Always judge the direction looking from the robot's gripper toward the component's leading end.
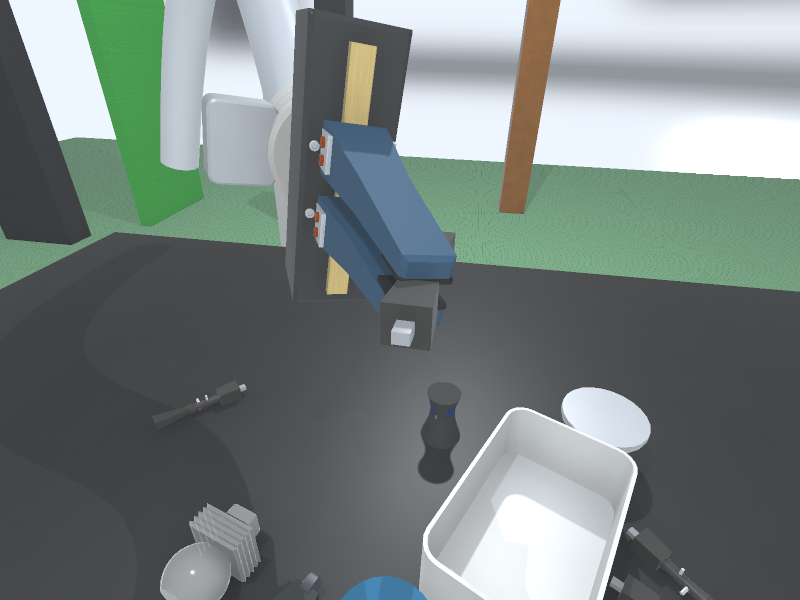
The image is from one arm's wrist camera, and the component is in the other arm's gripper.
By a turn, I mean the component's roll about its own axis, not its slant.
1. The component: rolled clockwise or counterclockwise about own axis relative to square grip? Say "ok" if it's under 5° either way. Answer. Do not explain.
Clockwise
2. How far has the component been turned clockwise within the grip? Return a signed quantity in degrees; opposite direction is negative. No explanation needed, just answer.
9
